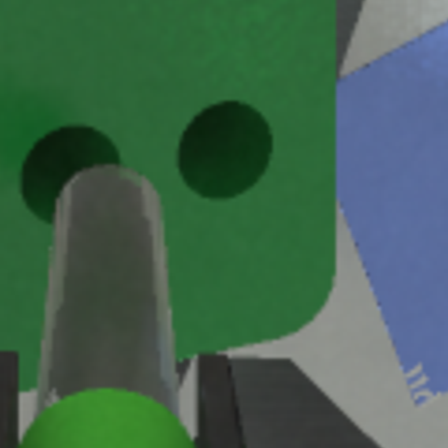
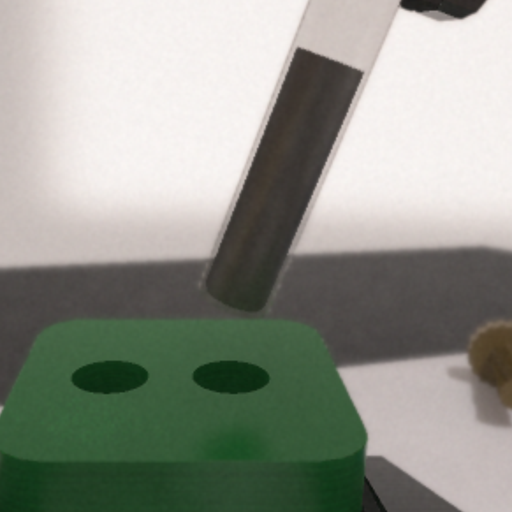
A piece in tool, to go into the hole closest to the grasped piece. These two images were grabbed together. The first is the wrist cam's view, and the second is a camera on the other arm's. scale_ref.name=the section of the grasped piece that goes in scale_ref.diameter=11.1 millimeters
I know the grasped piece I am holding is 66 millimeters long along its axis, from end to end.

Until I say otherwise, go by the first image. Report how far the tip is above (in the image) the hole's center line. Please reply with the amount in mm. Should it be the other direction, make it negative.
+0.1
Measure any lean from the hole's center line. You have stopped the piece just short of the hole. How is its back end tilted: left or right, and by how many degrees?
Left, 20°
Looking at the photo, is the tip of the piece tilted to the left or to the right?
To the right.
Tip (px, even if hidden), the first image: [108, 212]
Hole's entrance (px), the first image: [71, 176]
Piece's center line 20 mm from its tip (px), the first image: [108, 289]
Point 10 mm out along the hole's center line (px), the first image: [100, 206]
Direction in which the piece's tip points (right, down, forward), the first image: [0.00, -0.25, 0.97]
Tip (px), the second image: [231, 303]
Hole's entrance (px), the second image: [230, 376]
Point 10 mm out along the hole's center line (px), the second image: [232, 315]
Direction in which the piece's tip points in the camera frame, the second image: [-0.33, 0.88, 0.34]
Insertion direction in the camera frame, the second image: [0.00, 0.94, 0.34]
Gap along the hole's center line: 12.0 mm
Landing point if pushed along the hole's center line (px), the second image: [229, 376]
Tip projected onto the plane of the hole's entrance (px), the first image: [73, 175]
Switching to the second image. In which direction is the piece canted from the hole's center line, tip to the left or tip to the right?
Left
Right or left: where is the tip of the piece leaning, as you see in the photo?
left
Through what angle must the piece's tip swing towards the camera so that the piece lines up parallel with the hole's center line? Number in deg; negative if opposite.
0
